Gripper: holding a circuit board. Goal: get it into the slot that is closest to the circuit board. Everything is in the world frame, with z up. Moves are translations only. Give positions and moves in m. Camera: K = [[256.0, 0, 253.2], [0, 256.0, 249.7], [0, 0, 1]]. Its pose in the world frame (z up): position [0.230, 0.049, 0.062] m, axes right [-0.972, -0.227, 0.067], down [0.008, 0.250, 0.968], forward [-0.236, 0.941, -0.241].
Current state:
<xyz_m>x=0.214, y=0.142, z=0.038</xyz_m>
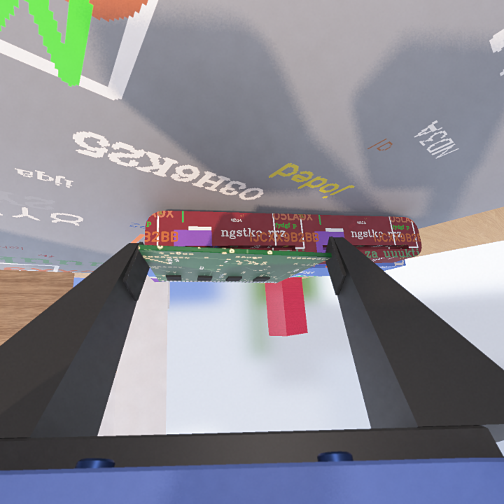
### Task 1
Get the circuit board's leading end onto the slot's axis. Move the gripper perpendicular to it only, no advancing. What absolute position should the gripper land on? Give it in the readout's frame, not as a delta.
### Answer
x=0.200, y=0.142, z=0.019
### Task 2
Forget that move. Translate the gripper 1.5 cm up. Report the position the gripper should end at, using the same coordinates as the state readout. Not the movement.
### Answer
x=0.214, y=0.142, z=0.053
